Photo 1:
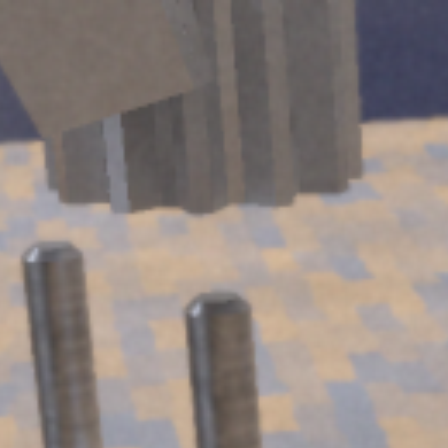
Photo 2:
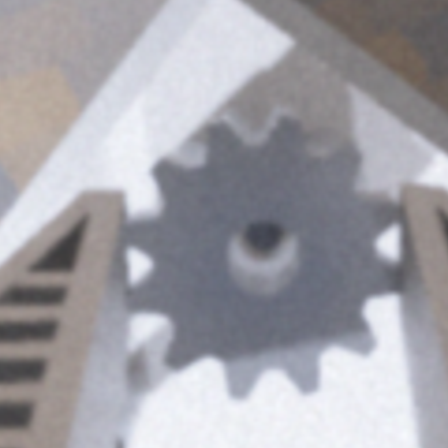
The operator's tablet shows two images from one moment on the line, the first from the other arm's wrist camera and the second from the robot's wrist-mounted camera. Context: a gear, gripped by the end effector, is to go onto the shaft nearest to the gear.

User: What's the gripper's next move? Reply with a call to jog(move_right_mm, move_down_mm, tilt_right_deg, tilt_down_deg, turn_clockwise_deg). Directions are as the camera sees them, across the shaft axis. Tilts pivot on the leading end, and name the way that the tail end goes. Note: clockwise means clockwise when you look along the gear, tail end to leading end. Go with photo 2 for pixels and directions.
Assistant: jog(0.0, 0.0, 0, 0, 0)
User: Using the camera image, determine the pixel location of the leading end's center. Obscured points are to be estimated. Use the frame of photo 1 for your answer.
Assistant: x=207, y=182
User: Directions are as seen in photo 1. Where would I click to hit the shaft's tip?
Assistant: x=216, y=296
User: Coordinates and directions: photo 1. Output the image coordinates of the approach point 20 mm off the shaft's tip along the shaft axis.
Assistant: x=194, y=28
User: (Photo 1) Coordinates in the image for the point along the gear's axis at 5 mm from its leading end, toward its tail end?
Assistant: x=201, y=115
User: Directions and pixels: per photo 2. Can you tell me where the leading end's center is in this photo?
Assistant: x=263, y=242
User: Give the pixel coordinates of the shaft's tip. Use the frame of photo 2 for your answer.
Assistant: x=263, y=234
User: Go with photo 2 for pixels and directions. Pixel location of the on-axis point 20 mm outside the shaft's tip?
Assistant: x=263, y=252
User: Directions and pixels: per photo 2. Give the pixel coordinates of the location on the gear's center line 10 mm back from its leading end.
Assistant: x=263, y=251
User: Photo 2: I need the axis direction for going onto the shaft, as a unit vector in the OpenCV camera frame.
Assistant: [-0.04, 0.00, 1.00]
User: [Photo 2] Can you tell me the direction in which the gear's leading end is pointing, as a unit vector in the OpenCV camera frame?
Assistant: [-0.04, 0.00, 1.00]
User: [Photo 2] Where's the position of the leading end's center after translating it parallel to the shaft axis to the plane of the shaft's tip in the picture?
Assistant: x=263, y=234
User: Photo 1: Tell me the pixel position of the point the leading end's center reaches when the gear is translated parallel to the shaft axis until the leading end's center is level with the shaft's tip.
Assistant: x=216, y=296
